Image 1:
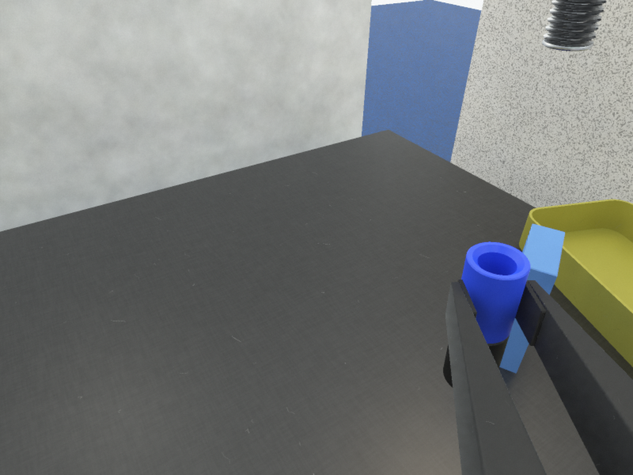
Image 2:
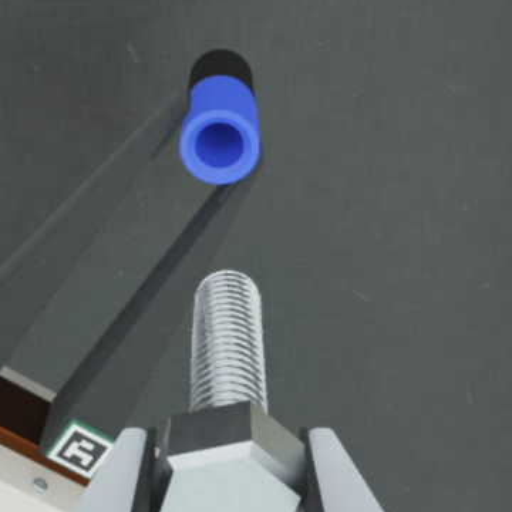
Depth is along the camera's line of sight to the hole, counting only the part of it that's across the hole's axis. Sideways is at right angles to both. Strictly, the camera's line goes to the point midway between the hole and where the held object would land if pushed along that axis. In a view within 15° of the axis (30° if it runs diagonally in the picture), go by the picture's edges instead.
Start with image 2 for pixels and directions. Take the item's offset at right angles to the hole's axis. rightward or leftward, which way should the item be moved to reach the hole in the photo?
leftward
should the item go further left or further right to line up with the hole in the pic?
further left
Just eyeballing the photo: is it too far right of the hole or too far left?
It's too far right.
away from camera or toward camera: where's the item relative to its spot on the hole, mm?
away from camera, 2.2 mm
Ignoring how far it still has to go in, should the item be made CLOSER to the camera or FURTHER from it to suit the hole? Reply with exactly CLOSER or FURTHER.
CLOSER
